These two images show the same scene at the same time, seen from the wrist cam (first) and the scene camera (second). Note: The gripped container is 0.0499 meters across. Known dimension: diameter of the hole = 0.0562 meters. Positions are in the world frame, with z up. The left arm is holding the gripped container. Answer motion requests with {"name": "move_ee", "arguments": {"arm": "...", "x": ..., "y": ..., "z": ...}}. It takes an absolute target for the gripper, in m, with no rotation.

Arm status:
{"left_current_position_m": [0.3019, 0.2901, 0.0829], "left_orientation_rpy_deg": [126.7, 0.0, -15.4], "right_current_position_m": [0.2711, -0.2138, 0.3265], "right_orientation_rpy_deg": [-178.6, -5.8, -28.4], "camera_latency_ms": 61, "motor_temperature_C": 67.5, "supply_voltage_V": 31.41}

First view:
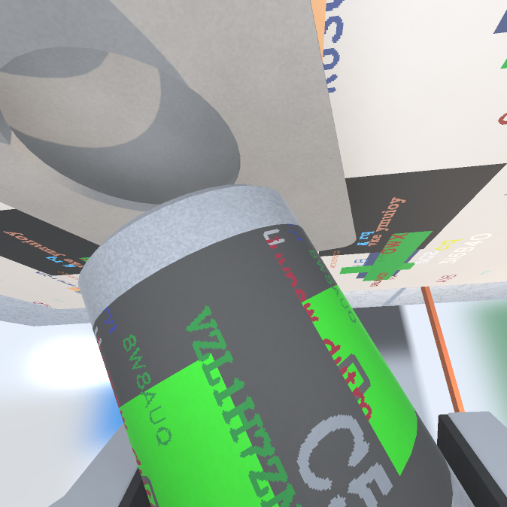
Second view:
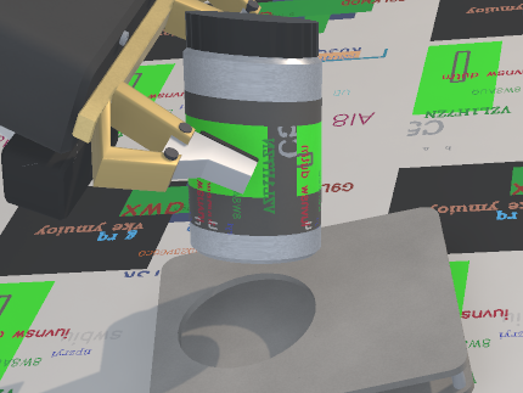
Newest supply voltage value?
31.41 V

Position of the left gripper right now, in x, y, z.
[0.3019, 0.2901, 0.0829]

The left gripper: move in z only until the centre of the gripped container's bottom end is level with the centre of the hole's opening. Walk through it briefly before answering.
Now at [0.3019, 0.2901, 0.0829]
Move by [0.0000, 0.0000, -0.0230]
x: 0.3019 + 0.0000 = 0.3019
y: 0.2901 + 0.0000 = 0.2901
z: 0.0829 - 0.0230 = 0.0599
Answer: {"name": "move_ee", "arguments": {"arm": "left", "x": 0.3019, "y": 0.2901, "z": 0.0599}}
